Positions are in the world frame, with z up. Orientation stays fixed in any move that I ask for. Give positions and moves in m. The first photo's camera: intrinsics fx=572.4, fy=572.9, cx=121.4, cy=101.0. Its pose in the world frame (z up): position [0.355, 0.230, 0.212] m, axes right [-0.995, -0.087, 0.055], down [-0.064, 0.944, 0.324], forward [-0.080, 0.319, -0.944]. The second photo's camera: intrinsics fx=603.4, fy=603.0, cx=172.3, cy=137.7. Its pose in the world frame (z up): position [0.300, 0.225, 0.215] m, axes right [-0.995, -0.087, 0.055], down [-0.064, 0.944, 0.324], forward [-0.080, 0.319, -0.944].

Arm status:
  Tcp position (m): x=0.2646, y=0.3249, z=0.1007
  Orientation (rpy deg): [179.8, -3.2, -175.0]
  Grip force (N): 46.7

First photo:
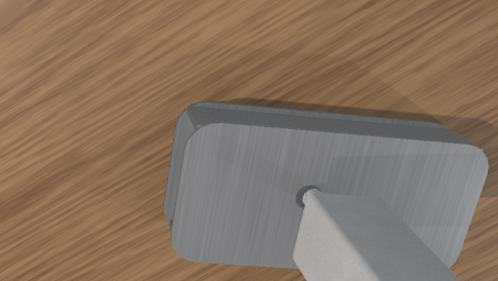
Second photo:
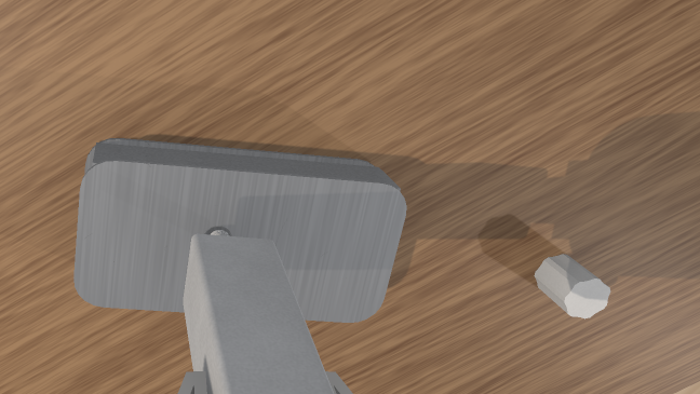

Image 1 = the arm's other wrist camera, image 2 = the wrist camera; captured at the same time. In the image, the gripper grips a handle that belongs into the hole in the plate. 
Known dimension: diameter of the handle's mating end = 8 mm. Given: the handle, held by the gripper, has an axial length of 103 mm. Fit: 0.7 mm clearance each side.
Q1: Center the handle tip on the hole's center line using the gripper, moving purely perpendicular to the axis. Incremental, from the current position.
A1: x=-0.0001, y=0.0017, z=0.0000
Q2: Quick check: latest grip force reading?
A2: 46.7 N
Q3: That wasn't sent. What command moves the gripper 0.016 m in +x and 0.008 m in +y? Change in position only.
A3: x=0.0160, y=0.0080, z=0.0000
